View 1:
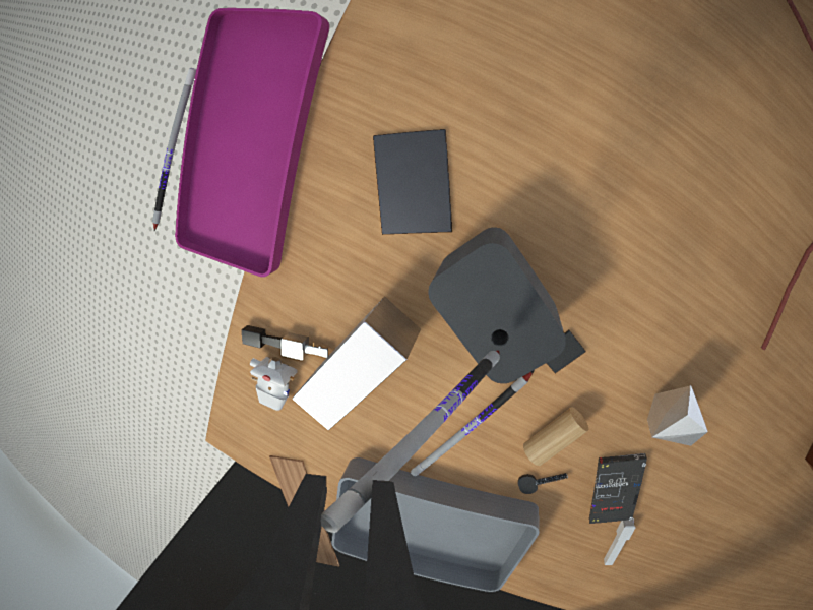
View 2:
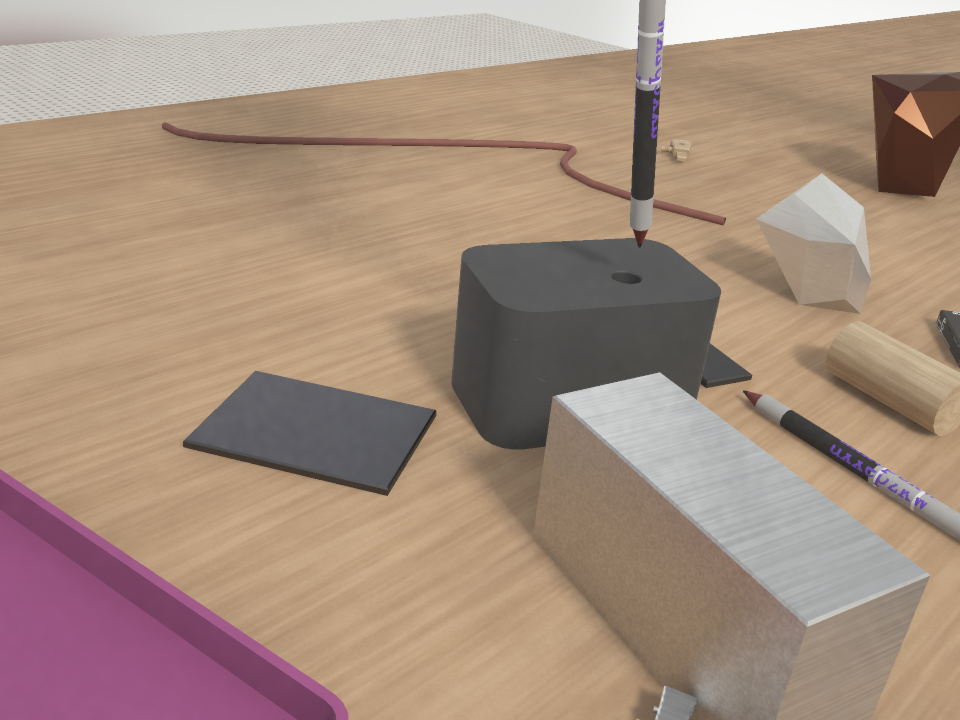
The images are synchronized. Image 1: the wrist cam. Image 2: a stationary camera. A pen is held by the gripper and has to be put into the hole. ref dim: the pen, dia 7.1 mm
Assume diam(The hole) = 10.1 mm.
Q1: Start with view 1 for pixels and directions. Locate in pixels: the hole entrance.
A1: (499, 337)

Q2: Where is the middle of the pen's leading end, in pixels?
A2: (499, 350)

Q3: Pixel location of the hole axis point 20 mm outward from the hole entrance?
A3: (499, 353)

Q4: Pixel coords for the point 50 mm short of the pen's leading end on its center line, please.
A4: (464, 388)

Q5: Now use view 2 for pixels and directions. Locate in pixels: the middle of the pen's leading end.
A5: (639, 247)

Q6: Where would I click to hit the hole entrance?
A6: (626, 277)

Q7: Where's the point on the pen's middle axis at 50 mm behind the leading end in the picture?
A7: (646, 111)

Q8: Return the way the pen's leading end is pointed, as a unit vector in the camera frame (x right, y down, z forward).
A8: [0.08, 0.71, 0.70]

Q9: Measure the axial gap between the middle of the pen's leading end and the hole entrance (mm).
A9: 11 mm

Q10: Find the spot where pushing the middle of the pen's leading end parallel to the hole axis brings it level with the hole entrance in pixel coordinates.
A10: (633, 278)

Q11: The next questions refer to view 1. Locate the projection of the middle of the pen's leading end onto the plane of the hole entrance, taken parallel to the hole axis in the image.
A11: (499, 341)

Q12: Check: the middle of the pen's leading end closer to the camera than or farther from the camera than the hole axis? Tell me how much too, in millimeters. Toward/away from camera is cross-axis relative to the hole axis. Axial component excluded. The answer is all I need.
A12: farther, 3 mm

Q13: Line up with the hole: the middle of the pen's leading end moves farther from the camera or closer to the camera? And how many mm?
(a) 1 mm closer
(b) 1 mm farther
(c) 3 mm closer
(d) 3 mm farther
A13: c

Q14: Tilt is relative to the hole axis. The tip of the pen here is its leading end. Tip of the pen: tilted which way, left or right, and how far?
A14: 18° to the right

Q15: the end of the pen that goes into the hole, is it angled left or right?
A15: right

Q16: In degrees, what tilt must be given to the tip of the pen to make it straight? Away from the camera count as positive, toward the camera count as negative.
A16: -4°

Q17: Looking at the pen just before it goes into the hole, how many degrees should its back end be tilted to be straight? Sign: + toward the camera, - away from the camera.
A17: -4°

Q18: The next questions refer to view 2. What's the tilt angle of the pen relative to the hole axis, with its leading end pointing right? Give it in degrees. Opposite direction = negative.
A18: 6
